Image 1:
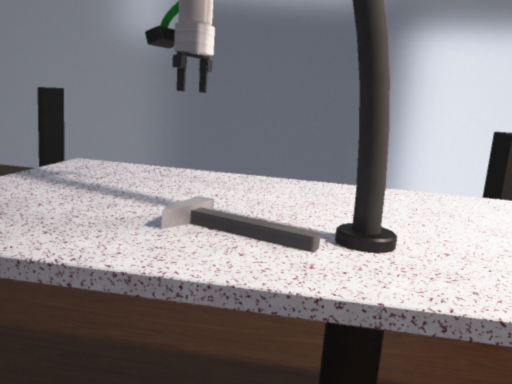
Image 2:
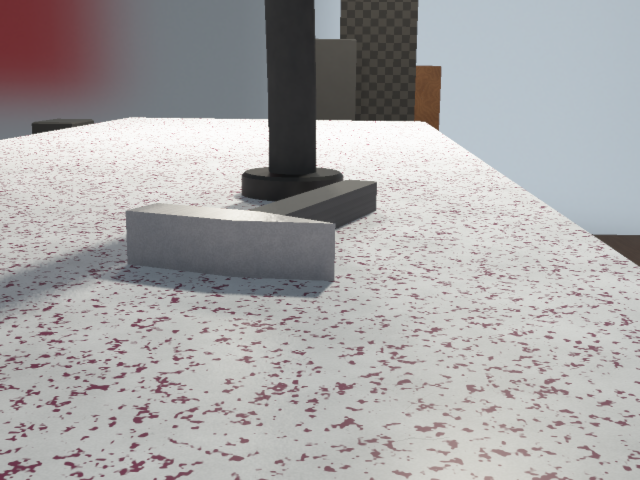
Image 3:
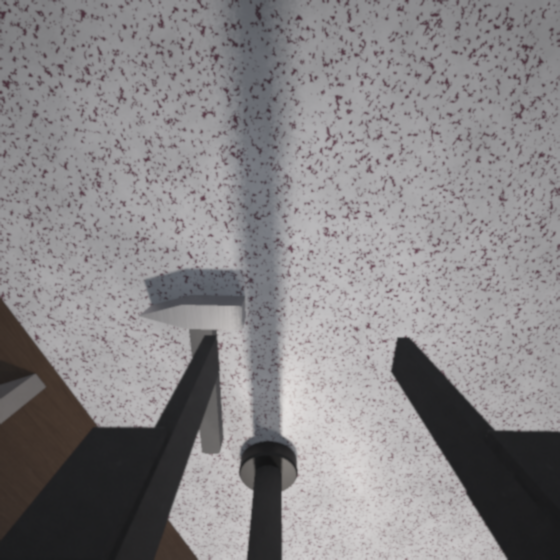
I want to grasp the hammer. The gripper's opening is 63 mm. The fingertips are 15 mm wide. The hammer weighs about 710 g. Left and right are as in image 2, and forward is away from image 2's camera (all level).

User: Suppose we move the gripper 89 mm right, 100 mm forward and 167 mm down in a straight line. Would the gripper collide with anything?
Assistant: No
